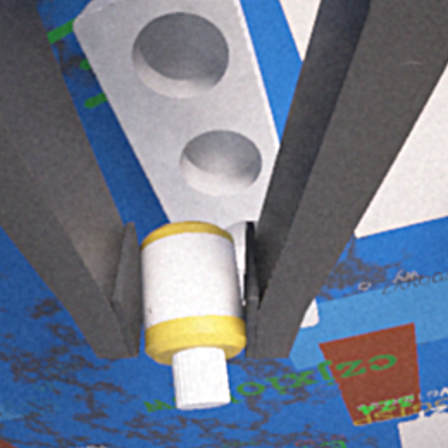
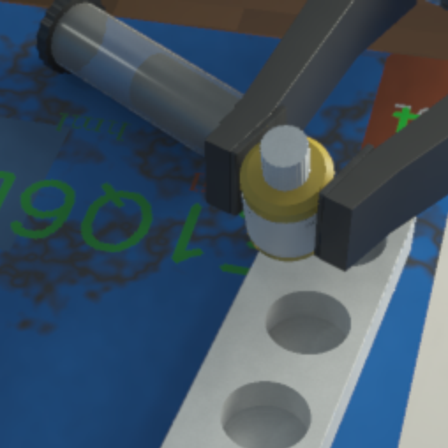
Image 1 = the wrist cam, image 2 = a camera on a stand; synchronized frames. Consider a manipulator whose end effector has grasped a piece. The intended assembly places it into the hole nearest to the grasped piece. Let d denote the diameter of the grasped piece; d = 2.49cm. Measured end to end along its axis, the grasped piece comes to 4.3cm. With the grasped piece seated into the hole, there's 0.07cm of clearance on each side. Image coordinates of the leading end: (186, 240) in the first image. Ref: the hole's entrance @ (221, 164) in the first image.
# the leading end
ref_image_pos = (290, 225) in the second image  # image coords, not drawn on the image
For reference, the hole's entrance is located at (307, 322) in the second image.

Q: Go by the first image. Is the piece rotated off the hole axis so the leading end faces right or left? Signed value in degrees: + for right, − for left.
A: -8

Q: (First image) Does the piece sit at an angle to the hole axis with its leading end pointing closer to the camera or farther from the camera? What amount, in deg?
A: 17 deg closer
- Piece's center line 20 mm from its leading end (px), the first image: (193, 312)
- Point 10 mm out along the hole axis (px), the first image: (220, 184)
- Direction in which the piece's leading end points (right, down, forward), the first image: [-0.12, -0.94, 0.30]
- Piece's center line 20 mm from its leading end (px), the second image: (287, 191)
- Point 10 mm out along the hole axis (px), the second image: (309, 299)
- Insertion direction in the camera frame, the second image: [0.06, 0.60, 0.79]
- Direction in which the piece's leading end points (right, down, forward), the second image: [0.15, 0.33, 0.93]
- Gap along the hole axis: 34.7 mm
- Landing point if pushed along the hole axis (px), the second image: (286, 307)
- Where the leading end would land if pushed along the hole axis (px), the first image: (193, 162)
